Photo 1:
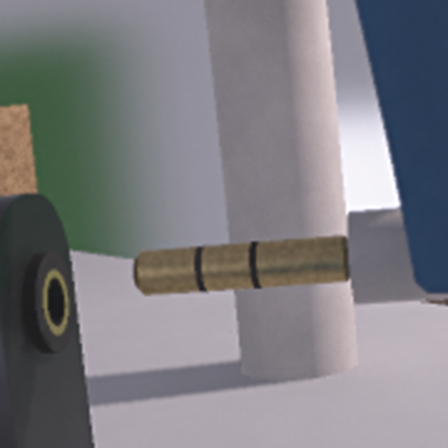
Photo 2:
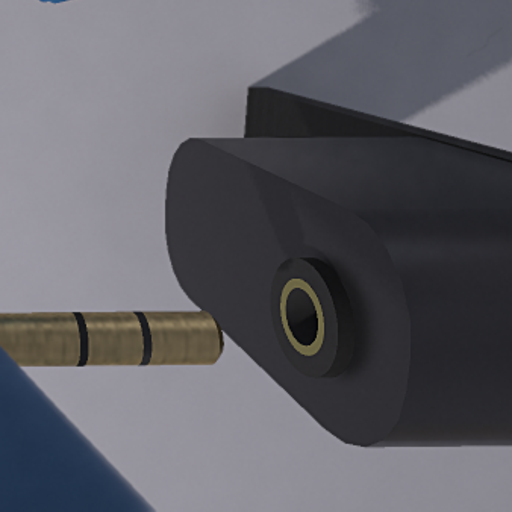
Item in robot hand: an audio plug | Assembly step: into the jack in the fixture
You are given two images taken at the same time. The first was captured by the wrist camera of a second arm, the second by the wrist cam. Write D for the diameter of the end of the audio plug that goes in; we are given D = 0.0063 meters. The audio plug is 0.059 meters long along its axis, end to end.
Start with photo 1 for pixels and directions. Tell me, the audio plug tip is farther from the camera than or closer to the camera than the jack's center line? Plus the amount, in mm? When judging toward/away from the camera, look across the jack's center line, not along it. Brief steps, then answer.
Photo 1: leading end at (137, 273), jack at (55, 302)
Photo 2: leading end at (215, 337), jack at (301, 316)
Let g be the gap along the axis, d the offset away from photo 1's camera, and s the offset downward in photo 1
s ≈ -3.2 mm
In photo 1 it looks 11.7 mm out along the axis: 0.93 g + 0.38 d = 11.7
In photo 2 it looks 2.4 mm across the axis (down is positive): 0.84 d - 0.55 s = 2.4
Solving: g = 12.3 mm, d = 0.8 mm
Answer: Farther, 0.8 mm
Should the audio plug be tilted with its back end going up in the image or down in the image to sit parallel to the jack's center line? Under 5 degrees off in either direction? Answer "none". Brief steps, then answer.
Leading end at (137, 273)
30 mm back along its center line: (352, 258)
If it were straight, that would be at (352, 258)
The difference has a component of 0.0 px up in the image
At about 7.49 px/mm, that's 0.0 / 7.49 = 0.0 mm
Its back end leans asin(0.0 / 30) = 0° that way
Answer: none
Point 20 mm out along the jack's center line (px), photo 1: (191, 293)
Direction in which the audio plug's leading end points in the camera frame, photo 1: [-0.96, 0.07, 0.27]
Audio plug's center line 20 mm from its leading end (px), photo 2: (52, 339)
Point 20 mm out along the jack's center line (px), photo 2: (143, 317)
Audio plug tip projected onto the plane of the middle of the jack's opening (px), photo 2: (315, 336)
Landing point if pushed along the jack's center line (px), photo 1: (56, 279)
